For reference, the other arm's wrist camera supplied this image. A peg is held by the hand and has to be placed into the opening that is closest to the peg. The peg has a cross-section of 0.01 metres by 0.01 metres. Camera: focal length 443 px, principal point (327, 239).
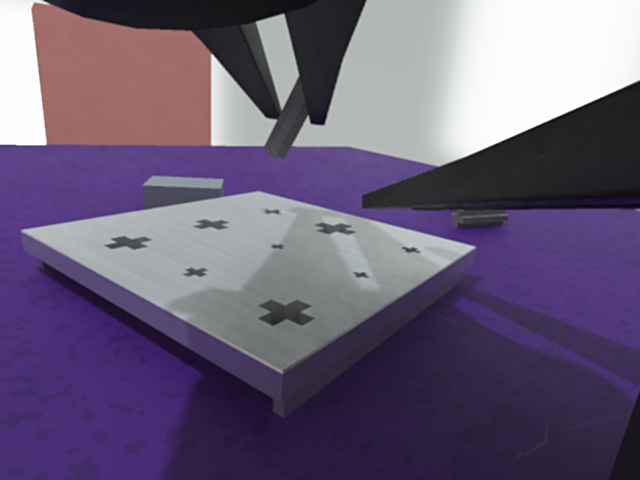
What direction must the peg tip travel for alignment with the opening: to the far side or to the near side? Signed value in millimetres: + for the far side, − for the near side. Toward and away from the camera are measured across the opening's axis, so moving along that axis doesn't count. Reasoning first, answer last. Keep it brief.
Bottom at (275, 152), opening at (272, 211)
Gap along the axis ≈ 26.2 mm
Pushed straight in, it lands at (272, 211)
Its miss has a component of 0.6 px to the near side
Scale that way ≈ 0.56 px/mm
Offset = 0.6 / 0.56 = 1.1 mm
=> +1.1
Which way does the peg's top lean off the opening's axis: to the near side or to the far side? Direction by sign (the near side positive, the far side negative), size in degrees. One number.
+22
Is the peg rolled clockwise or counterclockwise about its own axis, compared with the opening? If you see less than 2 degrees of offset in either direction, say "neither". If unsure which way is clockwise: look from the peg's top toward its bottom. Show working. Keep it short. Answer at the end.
Across its bottom, its midline runs from (264, 146) to (285, 158)
Matched to the opening, that would run from (267, 144) to (282, 159)
So it's rolled about 31° counterclockwise
=> counterclockwise
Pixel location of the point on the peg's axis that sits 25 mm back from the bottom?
(300, 102)
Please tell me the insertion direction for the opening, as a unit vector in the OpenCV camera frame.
[-0.08, 0.95, 0.31]
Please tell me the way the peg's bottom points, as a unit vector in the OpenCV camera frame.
[-0.47, 0.69, 0.55]
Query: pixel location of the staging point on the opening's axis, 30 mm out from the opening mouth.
(275, 143)
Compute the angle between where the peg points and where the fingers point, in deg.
52 degrees
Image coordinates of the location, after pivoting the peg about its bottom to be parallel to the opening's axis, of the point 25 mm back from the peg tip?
(277, 90)
